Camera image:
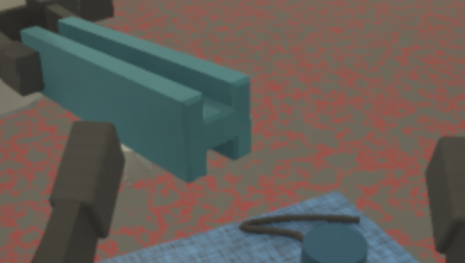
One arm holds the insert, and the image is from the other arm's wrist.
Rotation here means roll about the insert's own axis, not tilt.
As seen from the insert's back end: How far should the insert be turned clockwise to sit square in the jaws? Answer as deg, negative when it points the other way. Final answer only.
0
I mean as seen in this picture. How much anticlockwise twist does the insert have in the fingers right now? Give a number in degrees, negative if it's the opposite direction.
0
